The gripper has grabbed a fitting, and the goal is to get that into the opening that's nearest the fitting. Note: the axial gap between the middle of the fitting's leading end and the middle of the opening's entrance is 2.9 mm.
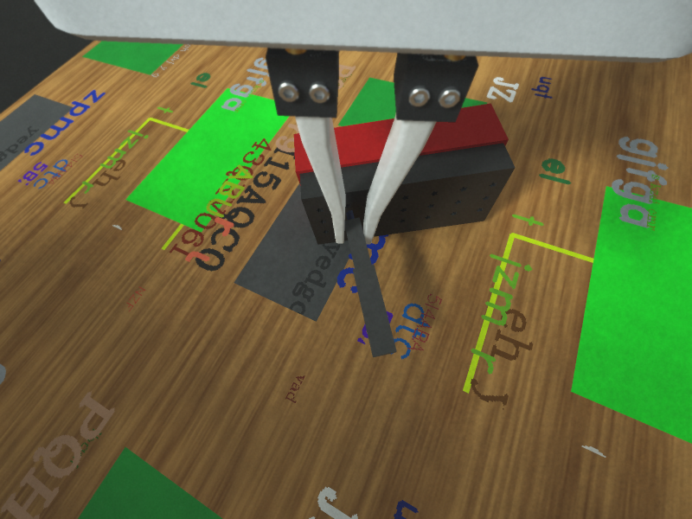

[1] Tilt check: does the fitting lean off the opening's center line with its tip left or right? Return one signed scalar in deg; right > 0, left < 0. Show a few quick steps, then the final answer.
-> Tip at (349, 211)
50 mm back along its center line: (371, 301)
If it were straight, that would be at (362, 301)
The difference has a component of 9.6 px right
At about 2.16 px/mm, that's 9.6 / 2.16 = 4.4 mm
Its rear end leans asin(4.4 / 50) = 5° that way, so its tip points left
Answer: -5
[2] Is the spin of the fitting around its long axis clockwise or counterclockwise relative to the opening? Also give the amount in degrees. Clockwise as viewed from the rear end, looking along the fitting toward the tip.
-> Hard to tell from this view: somewhere between 17 deg clockwise and 38 deg counterclockwise. I'd look again from closer, or from another side.
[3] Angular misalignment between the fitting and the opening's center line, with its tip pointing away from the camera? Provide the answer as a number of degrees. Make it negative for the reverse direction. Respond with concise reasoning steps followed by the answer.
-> Tip at (349, 211)
50 mm back along its center line: (371, 301)
If it were straight, that would be at (362, 301)
The difference has a component of 2.1 px farther from the camera
At about 0.67 px/mm, that's 2.1 / 0.67 = 3.1 mm
Its rear end leans asin(3.1 / 50) = 4° that way, so its tip points closer to the camera
Answer: -4
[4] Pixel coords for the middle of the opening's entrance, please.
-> (348, 206)
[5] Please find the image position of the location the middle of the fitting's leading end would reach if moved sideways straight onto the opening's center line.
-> (348, 210)
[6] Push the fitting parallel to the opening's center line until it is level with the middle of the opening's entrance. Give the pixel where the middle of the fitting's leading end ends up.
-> (349, 207)
